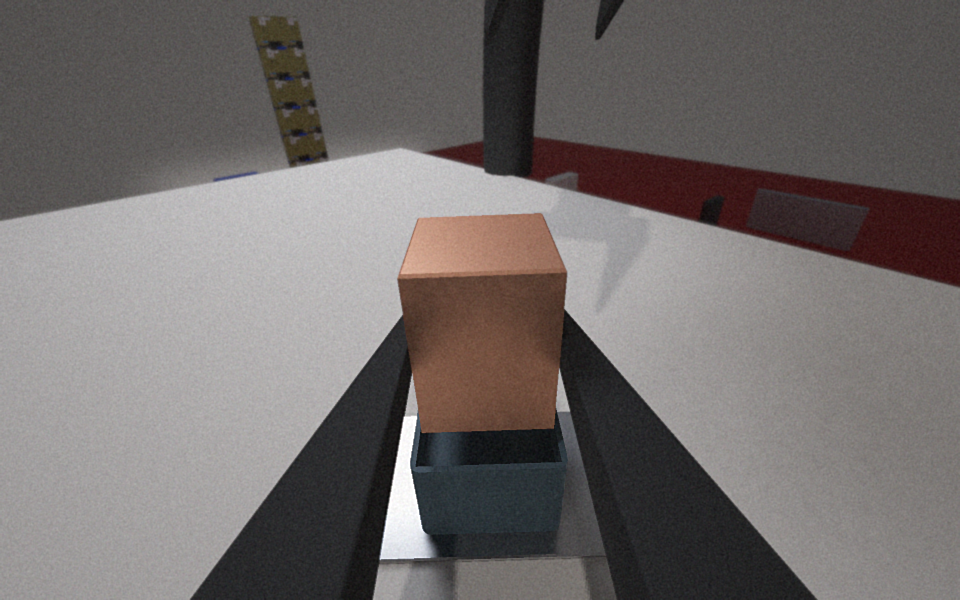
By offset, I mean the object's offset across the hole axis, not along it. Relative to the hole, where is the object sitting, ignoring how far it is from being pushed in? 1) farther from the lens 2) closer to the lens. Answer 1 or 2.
1
